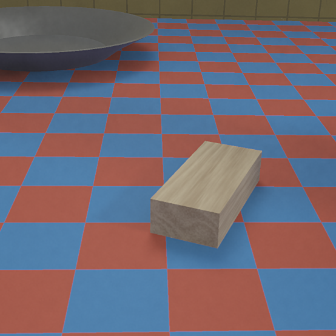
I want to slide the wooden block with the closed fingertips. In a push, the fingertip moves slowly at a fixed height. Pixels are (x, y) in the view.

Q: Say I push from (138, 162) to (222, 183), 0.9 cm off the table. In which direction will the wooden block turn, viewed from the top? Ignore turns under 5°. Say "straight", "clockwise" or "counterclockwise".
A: clockwise
